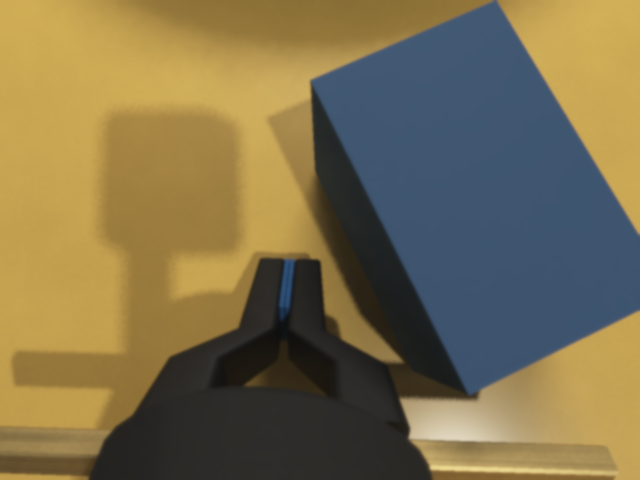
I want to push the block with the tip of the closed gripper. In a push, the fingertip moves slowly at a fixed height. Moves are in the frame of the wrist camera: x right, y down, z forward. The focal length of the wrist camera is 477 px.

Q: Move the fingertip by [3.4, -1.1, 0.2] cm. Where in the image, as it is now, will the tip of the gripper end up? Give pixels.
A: [405, 238]

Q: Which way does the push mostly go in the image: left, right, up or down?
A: right

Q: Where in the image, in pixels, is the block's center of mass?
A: [447, 215]

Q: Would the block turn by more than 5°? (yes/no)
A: no
